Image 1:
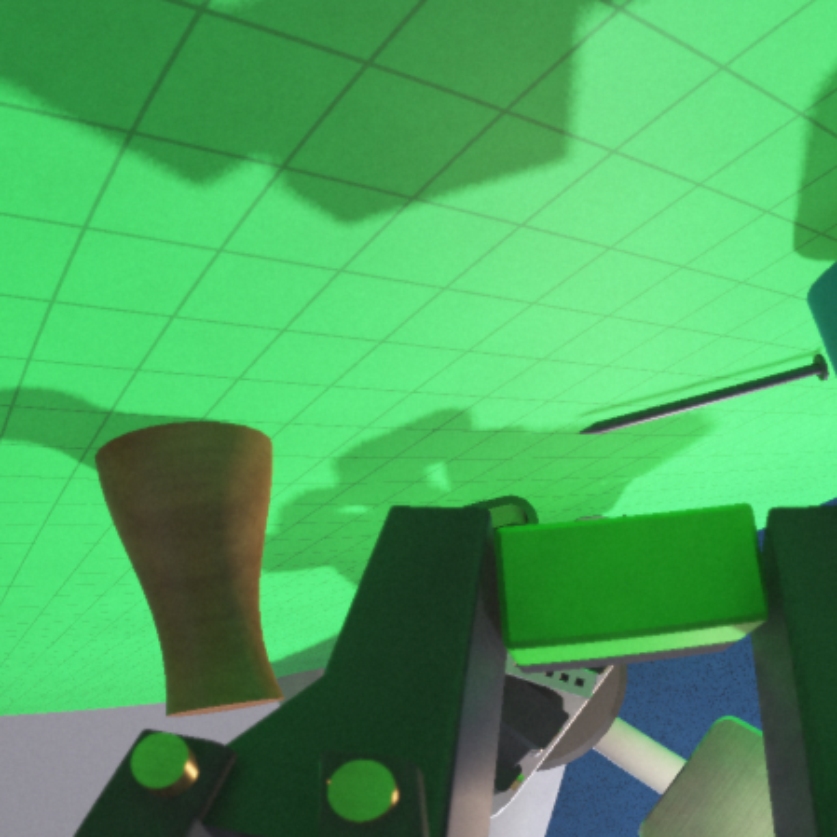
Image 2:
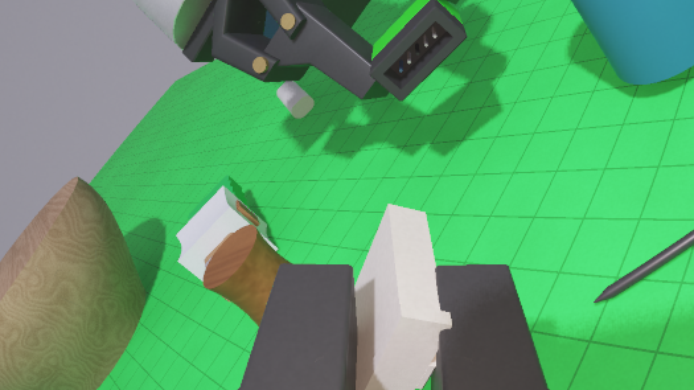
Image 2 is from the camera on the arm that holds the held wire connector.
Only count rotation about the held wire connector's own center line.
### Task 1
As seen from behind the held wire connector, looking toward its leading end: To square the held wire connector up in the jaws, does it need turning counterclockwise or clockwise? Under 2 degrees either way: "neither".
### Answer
counterclockwise
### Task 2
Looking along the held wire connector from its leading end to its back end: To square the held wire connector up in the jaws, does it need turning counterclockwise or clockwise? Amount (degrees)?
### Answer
clockwise, 19 degrees
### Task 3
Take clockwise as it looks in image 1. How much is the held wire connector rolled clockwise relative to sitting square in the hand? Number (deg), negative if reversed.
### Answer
-19
